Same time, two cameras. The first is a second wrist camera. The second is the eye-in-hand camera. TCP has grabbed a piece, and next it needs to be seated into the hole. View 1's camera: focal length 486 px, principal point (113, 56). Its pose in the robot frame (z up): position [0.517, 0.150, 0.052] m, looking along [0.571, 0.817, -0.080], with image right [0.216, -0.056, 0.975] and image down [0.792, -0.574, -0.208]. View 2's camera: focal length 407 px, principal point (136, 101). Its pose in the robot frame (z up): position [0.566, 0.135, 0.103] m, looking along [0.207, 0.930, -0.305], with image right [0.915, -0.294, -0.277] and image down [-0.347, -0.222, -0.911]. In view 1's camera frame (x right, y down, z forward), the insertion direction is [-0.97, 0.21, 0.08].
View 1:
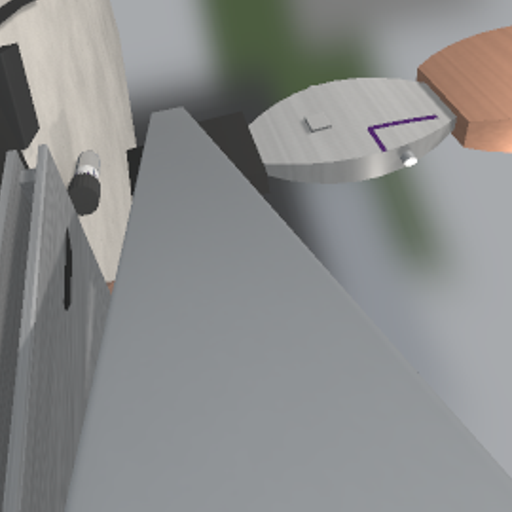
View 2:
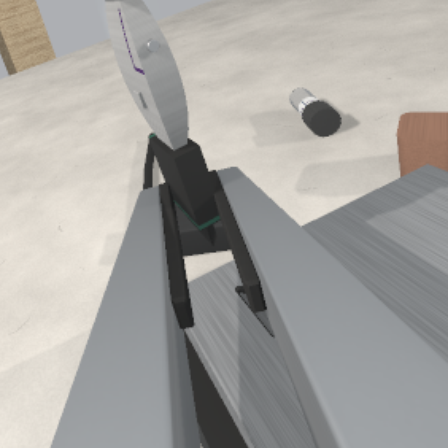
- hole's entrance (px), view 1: (68, 269)
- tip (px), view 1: (130, 179)
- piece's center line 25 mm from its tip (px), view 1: (259, 148)
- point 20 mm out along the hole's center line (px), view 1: (181, 249)
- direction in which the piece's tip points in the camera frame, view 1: [-0.96, 0.26, 0.11]
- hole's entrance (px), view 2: (260, 307)
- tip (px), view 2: (203, 229)
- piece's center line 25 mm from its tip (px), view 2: (170, 137)
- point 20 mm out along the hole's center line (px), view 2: (241, 230)
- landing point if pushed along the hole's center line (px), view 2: (215, 272)
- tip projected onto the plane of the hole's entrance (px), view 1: (65, 192)
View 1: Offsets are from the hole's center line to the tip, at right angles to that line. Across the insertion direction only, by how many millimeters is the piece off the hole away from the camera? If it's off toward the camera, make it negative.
+6.1 mm
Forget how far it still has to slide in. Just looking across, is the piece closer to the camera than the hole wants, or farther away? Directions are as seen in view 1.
farther away
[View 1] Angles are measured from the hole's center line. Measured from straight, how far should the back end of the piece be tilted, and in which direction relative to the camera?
3°, away from the camera
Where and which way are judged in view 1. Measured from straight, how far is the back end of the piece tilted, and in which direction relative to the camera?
3°, toward the camera
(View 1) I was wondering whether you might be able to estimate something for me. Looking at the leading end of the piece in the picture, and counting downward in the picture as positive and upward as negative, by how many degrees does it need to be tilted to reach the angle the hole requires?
-2°
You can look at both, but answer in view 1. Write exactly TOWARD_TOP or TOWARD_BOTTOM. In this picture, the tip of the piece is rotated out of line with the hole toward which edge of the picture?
TOWARD_BOTTOM
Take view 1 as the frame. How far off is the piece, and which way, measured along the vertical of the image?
13.4 mm toward the top
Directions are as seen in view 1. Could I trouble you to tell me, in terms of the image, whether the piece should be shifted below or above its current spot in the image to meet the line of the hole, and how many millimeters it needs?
Below, 13.4 mm
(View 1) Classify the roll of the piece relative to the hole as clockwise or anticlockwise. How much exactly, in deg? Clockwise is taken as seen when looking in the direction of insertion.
1° anticlockwise
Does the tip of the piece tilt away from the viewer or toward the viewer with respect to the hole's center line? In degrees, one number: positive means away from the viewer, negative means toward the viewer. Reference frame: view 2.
1
